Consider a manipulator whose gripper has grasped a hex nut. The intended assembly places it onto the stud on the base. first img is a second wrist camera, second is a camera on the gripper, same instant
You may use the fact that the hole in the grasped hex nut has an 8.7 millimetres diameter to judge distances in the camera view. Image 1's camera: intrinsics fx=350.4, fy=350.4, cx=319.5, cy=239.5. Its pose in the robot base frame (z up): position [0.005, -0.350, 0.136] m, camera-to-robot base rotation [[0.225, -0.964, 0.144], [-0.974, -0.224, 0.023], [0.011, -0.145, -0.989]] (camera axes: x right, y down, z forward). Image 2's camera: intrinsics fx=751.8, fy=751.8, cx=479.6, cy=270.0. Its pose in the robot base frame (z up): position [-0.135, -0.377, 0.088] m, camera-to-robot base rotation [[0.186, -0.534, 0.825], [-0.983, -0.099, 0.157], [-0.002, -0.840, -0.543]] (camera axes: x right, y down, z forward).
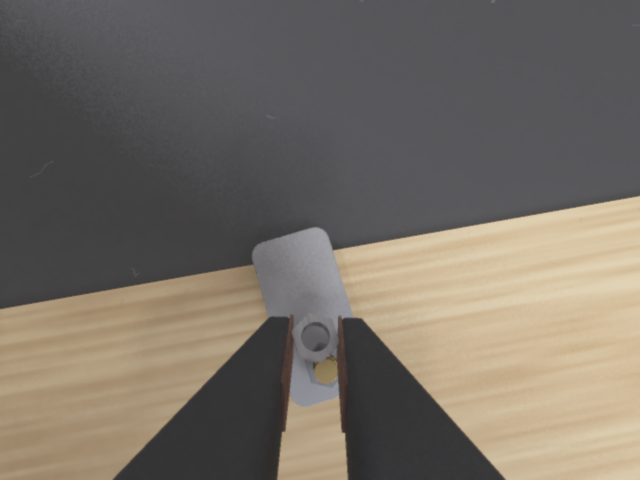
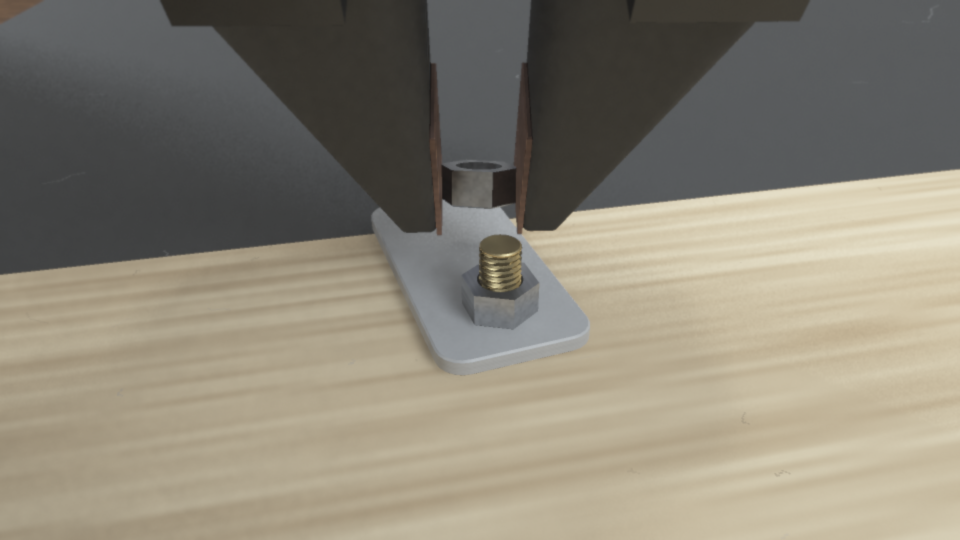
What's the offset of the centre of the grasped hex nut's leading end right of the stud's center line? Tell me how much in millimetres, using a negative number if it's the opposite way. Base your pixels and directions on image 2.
-4.2

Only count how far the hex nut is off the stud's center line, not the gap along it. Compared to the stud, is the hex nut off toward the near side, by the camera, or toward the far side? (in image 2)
Toward the far side, 10.1 mm.

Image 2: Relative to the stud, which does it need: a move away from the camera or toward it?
toward

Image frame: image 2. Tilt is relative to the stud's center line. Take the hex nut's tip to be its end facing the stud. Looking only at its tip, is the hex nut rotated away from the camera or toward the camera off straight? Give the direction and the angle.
Toward the camera, 16°

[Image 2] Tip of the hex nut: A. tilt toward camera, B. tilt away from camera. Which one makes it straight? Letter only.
B
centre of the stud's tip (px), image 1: [326, 371]
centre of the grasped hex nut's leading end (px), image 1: [314, 339]
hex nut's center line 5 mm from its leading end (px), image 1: [315, 337]
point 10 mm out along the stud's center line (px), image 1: [327, 379]
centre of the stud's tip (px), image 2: [500, 244]
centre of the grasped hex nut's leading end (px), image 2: [478, 201]
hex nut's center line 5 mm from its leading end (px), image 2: [478, 175]
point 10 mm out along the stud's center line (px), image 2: [501, 194]
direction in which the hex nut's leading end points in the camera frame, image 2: [-0.02, 0.96, 0.29]
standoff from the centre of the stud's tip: 3.5 mm
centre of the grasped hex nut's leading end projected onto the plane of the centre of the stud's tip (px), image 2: [478, 217]
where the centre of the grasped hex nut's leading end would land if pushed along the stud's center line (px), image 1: [314, 338]
